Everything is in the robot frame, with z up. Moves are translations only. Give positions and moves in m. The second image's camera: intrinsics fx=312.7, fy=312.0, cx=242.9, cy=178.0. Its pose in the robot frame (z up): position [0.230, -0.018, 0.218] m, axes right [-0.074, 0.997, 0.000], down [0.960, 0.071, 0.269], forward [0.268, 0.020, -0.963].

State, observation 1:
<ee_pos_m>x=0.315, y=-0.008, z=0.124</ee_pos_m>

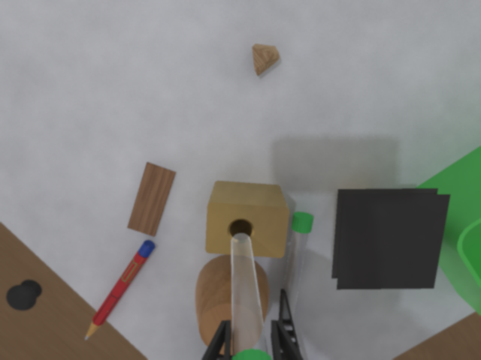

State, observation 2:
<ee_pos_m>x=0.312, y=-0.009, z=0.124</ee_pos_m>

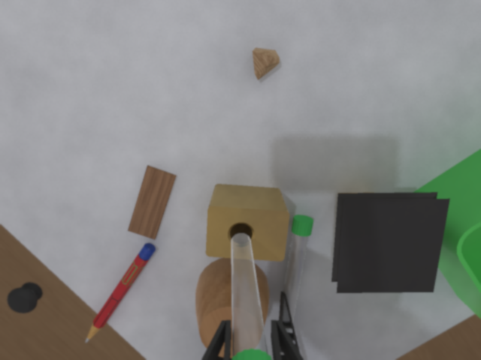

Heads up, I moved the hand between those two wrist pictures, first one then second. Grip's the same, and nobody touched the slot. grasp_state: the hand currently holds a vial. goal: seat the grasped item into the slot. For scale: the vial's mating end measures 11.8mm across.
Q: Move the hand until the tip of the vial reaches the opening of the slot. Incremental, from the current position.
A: x=-0.003, y=0.000, z=-0.004
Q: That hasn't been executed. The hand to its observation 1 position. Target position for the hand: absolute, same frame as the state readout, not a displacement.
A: x=0.315, y=-0.008, z=0.124
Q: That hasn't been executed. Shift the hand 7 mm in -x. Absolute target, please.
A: x=0.305, y=-0.009, z=0.124
